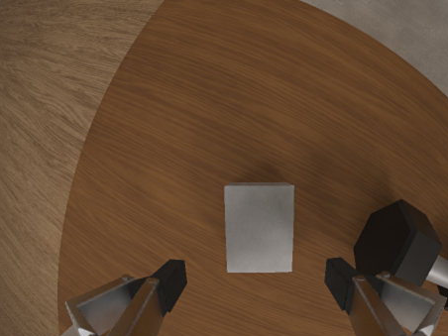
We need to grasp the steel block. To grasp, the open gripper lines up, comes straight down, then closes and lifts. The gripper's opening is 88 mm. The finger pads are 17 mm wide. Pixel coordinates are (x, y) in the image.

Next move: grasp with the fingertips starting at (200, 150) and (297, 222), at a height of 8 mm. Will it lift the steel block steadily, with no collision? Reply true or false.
false
